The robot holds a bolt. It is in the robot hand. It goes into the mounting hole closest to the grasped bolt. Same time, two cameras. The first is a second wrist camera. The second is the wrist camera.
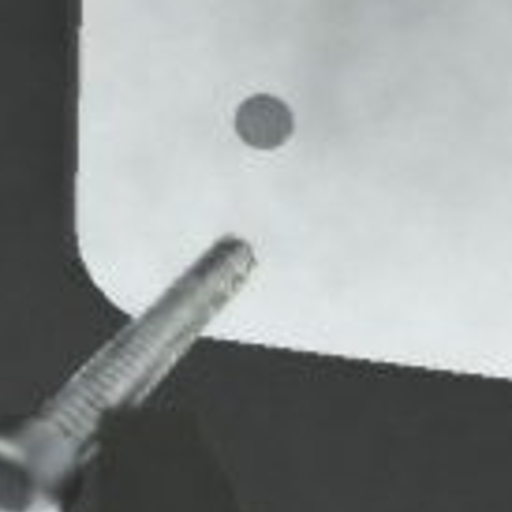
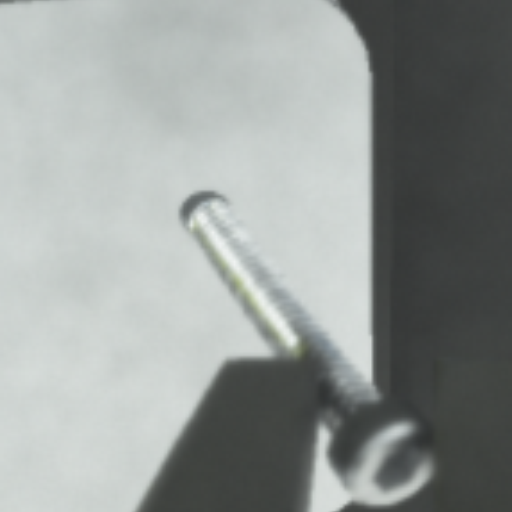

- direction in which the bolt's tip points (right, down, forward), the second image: [-0.51, -0.44, 0.73]
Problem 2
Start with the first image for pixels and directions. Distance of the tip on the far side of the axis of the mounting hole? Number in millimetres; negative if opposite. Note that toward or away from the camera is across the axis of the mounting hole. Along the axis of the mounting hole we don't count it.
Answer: 7.9
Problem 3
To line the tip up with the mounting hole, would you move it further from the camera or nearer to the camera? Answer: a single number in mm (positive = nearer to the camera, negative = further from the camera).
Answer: 7.9
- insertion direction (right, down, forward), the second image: [-0.23, -0.49, 0.84]
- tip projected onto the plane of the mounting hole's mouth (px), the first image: [250, 189]
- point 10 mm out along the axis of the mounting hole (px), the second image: [209, 262]
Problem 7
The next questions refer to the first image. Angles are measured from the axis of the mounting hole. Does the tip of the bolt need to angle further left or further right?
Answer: Further left
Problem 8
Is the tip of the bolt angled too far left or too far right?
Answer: Too far right
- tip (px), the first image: [236, 256]
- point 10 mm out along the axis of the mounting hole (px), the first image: [255, 161]
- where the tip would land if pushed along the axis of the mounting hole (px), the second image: [205, 153]
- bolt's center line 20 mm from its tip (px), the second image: [293, 333]
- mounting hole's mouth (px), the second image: [205, 214]
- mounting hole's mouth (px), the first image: [263, 122]
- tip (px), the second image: [210, 220]
